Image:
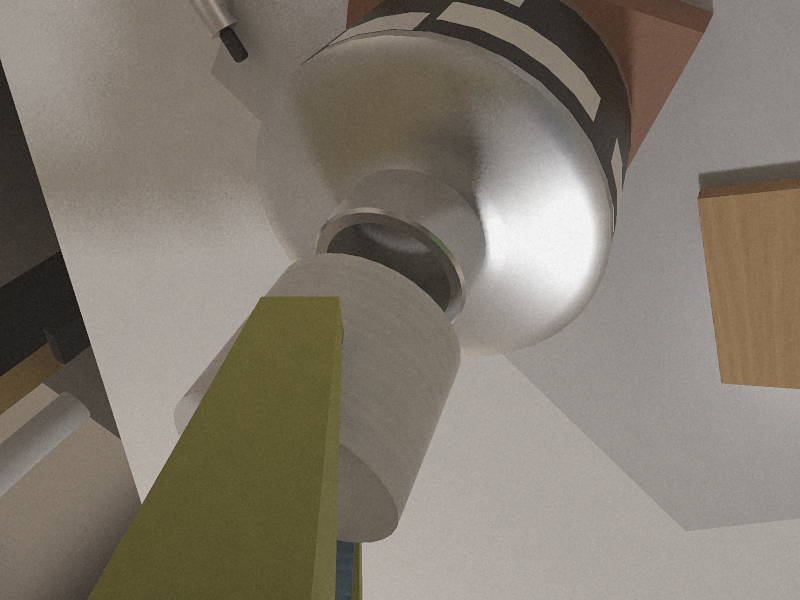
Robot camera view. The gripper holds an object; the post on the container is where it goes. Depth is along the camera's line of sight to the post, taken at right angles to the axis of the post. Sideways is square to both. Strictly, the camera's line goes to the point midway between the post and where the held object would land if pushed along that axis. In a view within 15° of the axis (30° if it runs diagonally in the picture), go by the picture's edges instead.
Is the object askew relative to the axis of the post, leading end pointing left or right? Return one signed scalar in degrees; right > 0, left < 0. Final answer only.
-0.2

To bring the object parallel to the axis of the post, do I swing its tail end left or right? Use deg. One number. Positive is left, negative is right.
0.2

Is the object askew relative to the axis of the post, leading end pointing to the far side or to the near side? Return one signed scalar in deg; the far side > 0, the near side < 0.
0.5

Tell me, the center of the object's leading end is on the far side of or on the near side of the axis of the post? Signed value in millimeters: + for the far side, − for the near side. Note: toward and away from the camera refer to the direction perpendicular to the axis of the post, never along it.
1.0

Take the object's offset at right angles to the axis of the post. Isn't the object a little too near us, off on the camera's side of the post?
No

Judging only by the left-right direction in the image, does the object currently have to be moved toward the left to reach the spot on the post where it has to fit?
Yes
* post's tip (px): (386, 279)
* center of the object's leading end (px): (365, 332)
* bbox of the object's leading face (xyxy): [277, 252, 460, 398]
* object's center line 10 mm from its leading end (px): (342, 371)
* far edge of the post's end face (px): (362, 320)
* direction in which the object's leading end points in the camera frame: [0.36, -0.65, 0.67]
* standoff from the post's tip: 13.6 mm
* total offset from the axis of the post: 2.0 mm
